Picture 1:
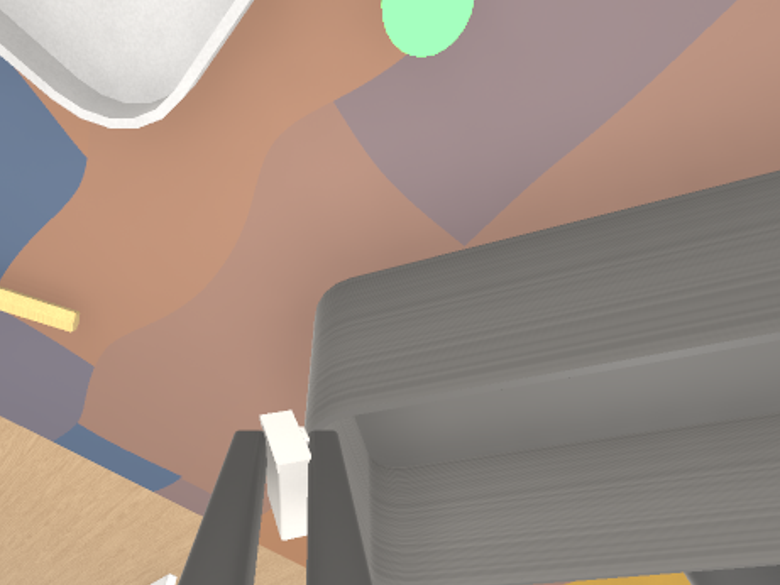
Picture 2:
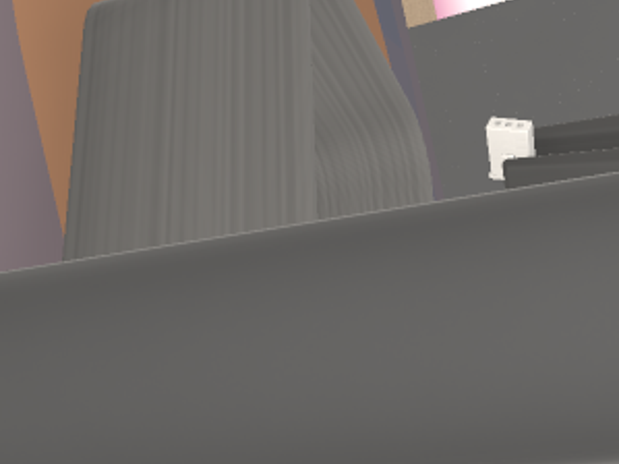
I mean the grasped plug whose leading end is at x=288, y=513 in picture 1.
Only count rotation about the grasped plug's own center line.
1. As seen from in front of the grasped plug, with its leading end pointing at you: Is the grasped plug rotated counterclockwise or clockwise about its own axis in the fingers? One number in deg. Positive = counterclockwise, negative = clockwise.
-16
